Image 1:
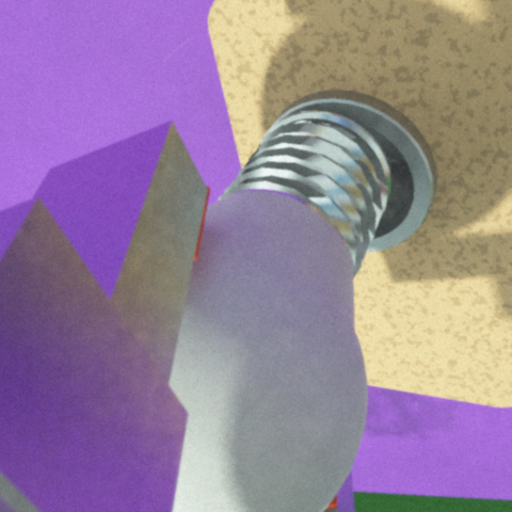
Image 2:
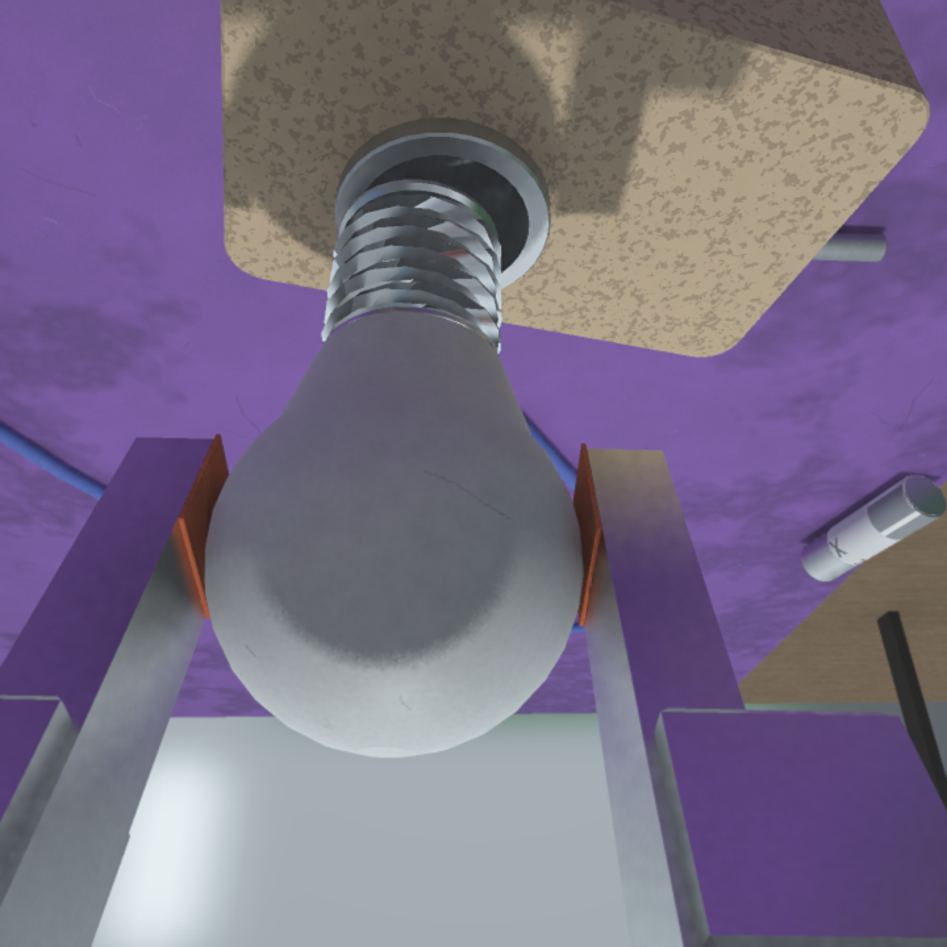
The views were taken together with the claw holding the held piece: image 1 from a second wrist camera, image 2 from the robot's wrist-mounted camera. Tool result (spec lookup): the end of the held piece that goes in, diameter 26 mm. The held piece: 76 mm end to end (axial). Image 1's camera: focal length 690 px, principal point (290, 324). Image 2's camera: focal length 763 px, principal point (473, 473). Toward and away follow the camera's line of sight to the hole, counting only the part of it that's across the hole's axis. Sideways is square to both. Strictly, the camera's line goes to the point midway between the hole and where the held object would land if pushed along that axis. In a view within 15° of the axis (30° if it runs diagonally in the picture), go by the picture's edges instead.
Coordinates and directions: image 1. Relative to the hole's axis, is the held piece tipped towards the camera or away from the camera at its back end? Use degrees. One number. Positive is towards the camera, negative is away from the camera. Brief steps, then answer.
Leading end at (326, 171)
50 mm back along its center line: (212, 369)
If it were straight, that would be at (214, 373)
The difference has a component of 2.2 px towards the camera
At about 3.98 px/mm, that's 2.2 / 3.98 = 0.6 mm
Its back end leans asin(0.6 / 50) = 1° that way, so its leading end points away from the camera
Answer: 1
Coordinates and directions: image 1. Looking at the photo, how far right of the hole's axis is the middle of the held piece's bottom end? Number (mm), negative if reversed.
-3.8
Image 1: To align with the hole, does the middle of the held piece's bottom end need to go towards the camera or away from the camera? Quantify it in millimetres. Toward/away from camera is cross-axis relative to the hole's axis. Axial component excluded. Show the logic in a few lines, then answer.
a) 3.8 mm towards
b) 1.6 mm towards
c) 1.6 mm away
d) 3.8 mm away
Image 1: leading end at (326, 171), hole at (343, 183)
Image 2: leading end at (419, 242), hole at (443, 228)
Let g be the gap along the axis, d the offset away from image 1's camera, and s the offset to the right in image 1
s ≈ -3.8 mm
In image 1 it looks -0.5 mm out along the axis: 0.62 g + 0.78 d + 0.02 s = -0.5
In image 2 it looks -3.7 mm across the axis (right is positive): 0.74 d + 0.67 s = -3.7
Solving: g = 1.3 mm, d = -1.6 mm
Answer: c
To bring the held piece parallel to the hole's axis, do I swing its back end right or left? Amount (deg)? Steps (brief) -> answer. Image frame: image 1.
Leading end at (326, 171)
50 mm back along its center line: (212, 369)
If it were straight, that would be at (214, 373)
The difference has a component of 3.6 px left
At about 7.29 px/mm, that's 3.6 / 7.29 = 0.5 mm
Its back end leans asin(0.5 / 50) = 1° that way, so its leading end points right
Answer: 1 degree right
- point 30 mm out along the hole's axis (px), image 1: (288, 290)
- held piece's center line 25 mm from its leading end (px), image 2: (411, 369)
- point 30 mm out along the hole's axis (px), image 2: (439, 384)
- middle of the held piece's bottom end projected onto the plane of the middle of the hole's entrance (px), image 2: (419, 236)
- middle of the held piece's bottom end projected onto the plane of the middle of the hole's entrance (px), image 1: (328, 167)
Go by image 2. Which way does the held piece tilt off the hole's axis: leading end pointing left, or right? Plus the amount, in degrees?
1 degree right
